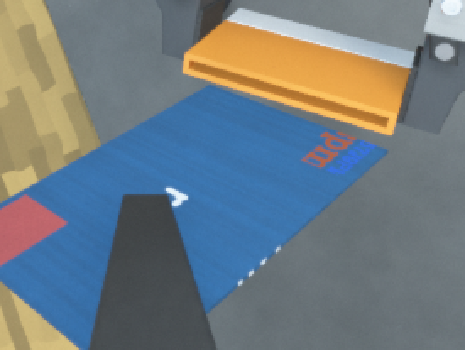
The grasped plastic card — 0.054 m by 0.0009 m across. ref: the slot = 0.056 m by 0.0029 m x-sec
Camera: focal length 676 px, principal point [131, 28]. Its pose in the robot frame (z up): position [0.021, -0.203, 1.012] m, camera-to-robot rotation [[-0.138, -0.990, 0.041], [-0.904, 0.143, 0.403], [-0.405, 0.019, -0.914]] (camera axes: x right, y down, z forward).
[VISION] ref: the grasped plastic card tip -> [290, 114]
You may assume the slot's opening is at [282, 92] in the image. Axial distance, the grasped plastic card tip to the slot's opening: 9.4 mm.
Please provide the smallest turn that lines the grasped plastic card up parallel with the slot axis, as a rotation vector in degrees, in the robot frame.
[20, 0, 5]
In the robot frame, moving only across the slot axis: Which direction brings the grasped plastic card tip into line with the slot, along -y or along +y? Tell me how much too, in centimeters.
0.38 cm +y
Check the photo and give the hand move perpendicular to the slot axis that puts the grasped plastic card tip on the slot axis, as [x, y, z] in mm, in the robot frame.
[3.1, 3.8, 0.4]
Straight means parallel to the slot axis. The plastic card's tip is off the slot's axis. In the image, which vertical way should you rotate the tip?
Down
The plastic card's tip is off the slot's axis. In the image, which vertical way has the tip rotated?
Up
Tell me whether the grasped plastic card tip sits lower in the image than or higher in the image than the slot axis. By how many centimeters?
0.19 cm lower
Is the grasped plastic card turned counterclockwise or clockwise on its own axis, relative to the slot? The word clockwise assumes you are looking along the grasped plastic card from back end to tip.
Counterclockwise
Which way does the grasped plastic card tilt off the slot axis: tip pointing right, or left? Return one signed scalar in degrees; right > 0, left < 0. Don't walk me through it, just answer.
19
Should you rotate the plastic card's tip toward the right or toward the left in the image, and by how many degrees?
Toward the left, 19°
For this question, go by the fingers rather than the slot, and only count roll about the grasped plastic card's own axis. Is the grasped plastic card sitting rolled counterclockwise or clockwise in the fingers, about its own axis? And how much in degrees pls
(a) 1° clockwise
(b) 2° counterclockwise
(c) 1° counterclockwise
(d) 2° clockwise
d
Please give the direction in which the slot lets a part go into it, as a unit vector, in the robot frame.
[0.25, -0.10, -0.96]
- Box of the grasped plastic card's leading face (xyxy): [214, 85, 382, 150]
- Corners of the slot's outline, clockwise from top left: [189, 59], [389, 118], [386, 127], [188, 68]
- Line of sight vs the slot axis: 26°
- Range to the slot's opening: 19.2 cm
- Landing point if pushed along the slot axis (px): [298, 101]
